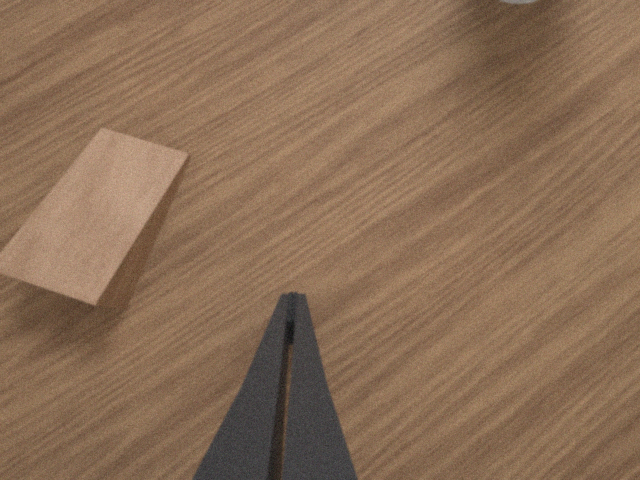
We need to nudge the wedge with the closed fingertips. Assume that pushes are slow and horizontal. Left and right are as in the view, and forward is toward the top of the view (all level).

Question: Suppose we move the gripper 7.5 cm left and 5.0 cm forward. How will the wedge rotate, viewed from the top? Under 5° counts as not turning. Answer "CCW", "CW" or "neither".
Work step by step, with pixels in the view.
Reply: The push goes from (294, 303) to (104, 174).
In the view, it goes mostly left.
The center of mass is at (96, 229). Projected to the push's height, it's at (100, 231).
The push's line passes above the center of mass.
Pushing left, above the center of mass, turns it counterclockwise.
Answer: CCW

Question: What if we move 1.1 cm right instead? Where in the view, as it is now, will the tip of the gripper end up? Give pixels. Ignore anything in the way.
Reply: (323, 304)

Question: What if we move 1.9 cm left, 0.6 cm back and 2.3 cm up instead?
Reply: (225, 316)
